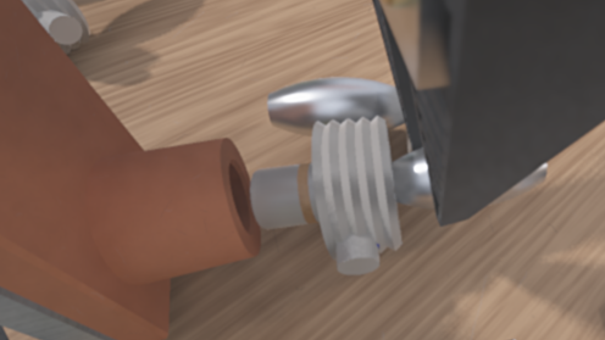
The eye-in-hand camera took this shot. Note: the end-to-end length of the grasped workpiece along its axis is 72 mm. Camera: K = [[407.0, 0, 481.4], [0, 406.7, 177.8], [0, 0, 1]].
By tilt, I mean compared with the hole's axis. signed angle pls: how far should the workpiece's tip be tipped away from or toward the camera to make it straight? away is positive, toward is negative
-8°

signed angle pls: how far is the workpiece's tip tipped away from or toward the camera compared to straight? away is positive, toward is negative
+8°

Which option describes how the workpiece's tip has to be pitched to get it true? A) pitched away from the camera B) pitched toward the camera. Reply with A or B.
B

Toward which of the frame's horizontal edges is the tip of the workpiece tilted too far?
Toward the top edge

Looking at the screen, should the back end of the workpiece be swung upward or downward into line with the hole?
upward

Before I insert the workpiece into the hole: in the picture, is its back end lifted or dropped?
Dropped

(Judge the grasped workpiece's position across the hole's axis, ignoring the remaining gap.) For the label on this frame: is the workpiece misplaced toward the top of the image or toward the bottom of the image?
Bottom

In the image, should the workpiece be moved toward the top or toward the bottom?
Top

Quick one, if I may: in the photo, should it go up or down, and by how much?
Up, 1.5 mm
